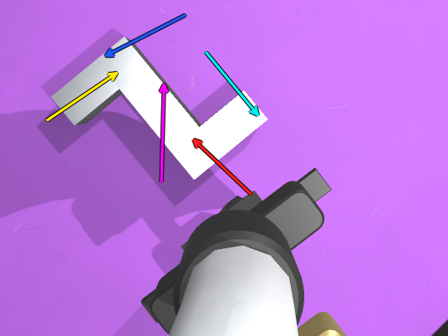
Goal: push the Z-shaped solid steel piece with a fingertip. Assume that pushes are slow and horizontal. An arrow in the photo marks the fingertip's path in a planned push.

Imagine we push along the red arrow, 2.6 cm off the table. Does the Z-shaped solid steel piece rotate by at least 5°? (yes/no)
no
